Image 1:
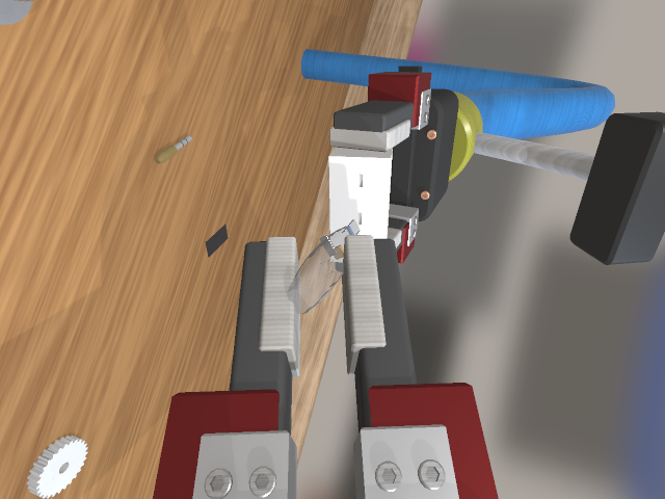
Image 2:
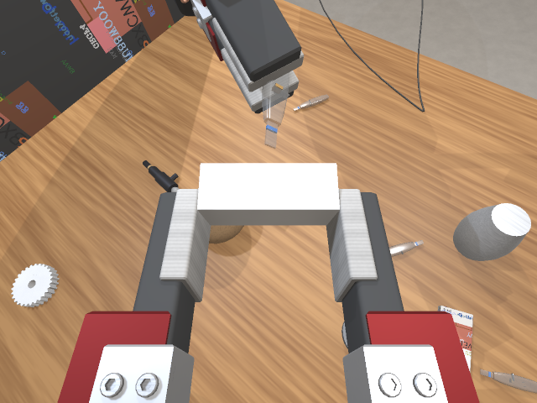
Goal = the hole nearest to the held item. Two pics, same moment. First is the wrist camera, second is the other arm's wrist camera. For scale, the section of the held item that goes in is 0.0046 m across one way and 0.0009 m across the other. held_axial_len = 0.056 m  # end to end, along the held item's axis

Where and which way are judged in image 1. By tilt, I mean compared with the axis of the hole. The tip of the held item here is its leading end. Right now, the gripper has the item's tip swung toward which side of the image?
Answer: Right

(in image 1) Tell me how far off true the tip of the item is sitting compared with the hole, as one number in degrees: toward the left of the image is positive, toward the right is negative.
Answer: -8°

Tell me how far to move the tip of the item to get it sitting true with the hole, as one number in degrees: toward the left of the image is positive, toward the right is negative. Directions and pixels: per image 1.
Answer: 8°

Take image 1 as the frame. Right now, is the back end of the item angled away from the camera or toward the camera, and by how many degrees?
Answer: Toward the camera, 3 degrees

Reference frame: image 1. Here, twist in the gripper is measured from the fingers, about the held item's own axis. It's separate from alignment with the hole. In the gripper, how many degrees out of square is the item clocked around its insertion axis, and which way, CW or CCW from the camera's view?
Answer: 30° CCW

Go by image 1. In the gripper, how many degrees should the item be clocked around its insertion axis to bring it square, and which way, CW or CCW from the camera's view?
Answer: 30° CW

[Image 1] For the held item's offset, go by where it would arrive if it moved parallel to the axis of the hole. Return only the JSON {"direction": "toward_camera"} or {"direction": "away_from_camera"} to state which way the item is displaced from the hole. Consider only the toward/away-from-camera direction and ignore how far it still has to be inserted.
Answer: {"direction": "toward_camera"}

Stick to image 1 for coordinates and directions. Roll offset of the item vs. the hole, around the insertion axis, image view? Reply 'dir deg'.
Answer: ccw 31
